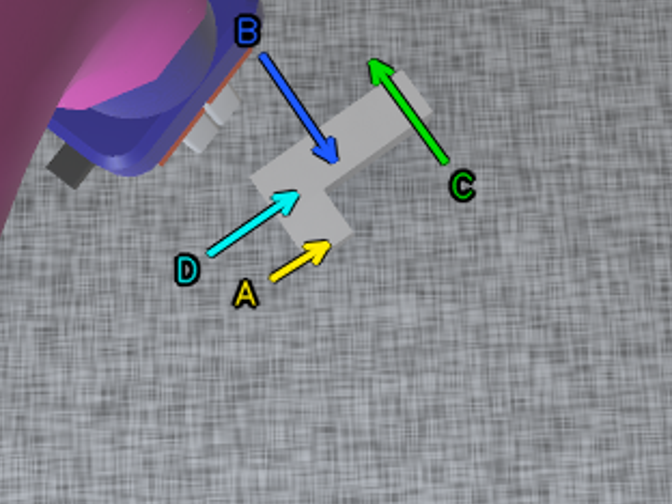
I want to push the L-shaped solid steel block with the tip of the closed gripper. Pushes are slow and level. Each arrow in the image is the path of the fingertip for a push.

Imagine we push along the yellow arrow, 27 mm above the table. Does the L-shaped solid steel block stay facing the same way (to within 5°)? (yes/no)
no

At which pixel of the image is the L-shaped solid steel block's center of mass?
(337, 165)

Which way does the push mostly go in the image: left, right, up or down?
right
